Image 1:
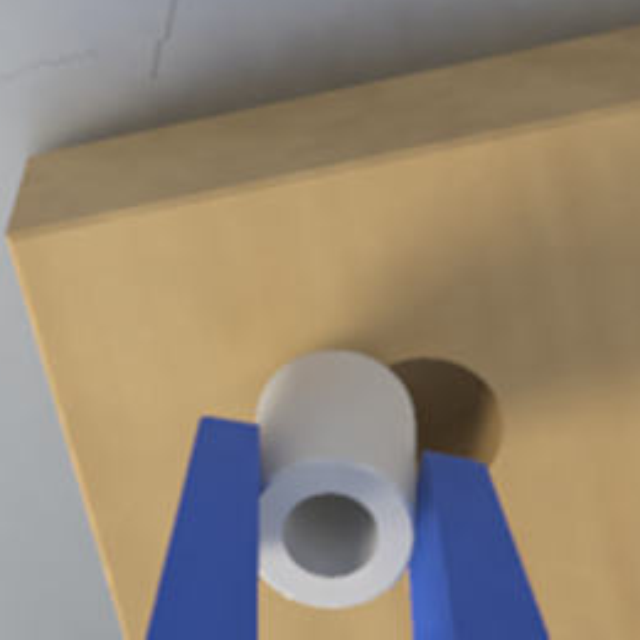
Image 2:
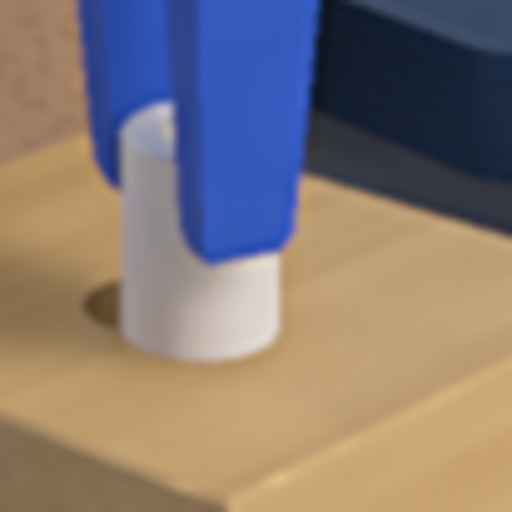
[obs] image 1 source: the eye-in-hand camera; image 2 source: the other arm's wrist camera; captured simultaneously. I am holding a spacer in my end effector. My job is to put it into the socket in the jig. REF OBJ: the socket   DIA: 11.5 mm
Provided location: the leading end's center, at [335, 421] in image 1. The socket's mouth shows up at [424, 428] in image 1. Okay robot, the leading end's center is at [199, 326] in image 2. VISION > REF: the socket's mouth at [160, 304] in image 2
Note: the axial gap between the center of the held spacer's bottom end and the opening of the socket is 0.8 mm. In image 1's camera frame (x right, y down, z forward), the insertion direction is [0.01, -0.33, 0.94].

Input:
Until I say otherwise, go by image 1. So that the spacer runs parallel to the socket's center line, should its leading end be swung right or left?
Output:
Left

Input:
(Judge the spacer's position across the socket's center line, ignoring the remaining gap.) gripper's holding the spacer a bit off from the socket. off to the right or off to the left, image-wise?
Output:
to the left

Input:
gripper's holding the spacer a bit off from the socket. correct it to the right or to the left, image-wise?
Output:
to the right
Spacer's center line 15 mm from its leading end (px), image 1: [330, 532]
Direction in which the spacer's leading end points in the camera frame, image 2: [-0.01, 0.91, 0.41]
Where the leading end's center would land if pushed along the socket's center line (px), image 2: [199, 335]
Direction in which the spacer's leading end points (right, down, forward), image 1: [0.05, -0.32, 0.94]
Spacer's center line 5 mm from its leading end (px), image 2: [200, 263]
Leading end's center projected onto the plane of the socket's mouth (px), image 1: [334, 416]

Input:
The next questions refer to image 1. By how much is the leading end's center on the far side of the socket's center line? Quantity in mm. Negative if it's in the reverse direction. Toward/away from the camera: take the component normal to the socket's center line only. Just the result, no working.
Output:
-2

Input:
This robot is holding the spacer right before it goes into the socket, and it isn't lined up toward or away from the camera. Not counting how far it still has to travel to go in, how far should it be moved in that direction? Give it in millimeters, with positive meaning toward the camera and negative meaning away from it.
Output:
-2 mm
